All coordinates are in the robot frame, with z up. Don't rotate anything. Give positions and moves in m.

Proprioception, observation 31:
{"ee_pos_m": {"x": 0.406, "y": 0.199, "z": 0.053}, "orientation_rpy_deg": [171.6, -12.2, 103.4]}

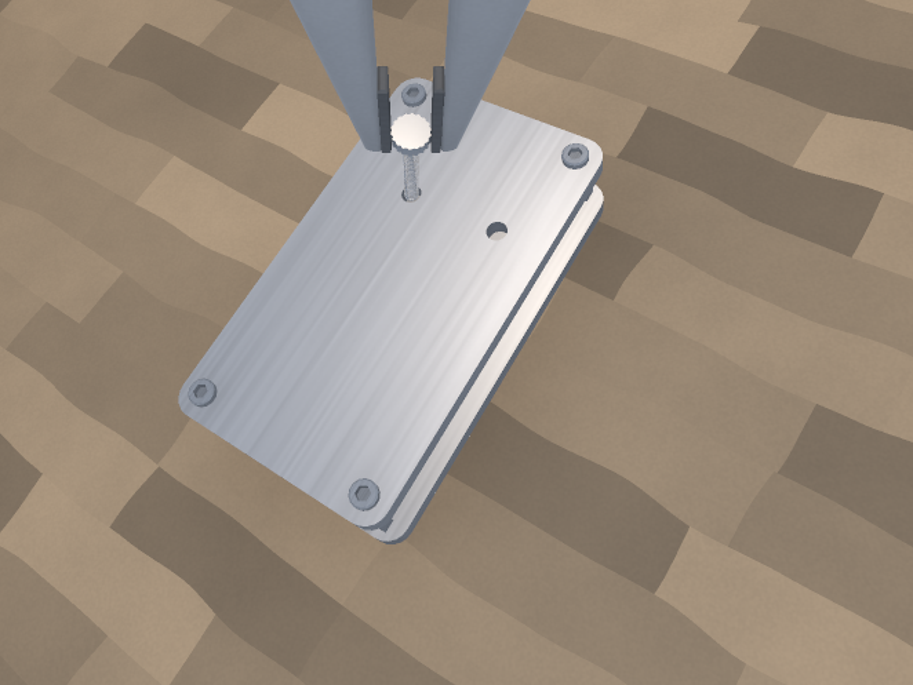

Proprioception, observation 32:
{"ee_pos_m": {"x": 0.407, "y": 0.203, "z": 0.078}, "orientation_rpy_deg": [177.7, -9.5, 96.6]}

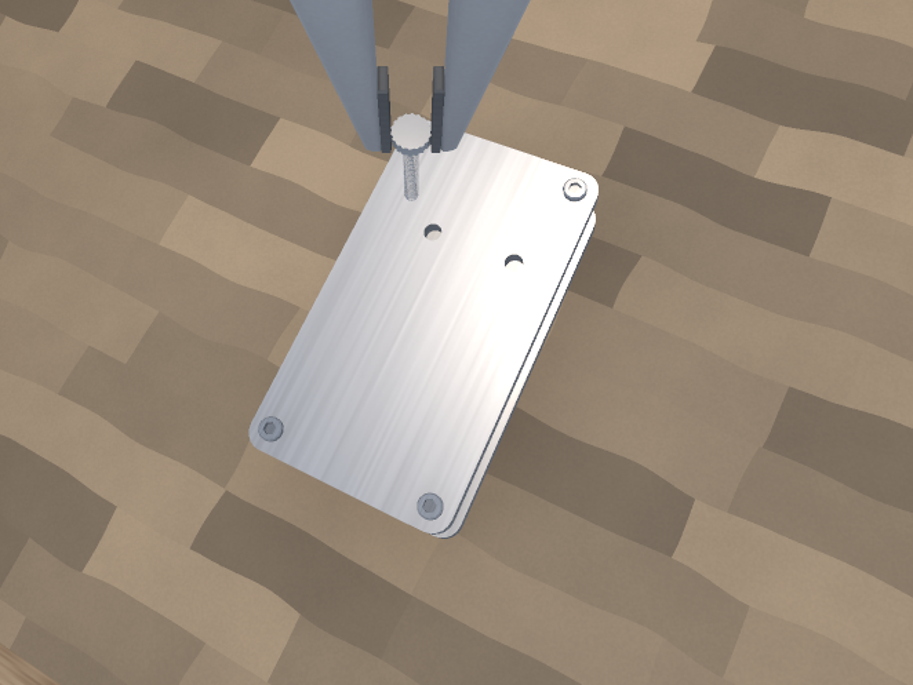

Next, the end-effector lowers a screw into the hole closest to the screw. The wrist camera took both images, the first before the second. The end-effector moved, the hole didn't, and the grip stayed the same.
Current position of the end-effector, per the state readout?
{"x": 0.407, "y": 0.203, "z": 0.078}
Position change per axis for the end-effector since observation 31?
{"x": 0.001, "y": 0.004, "z": 0.025}
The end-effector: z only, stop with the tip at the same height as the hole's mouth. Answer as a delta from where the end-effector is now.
{"x": 0.000, "y": 0.000, "z": -0.034}
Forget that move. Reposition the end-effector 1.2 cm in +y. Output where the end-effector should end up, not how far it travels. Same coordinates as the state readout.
{"x": 0.407, "y": 0.215, "z": 0.078}
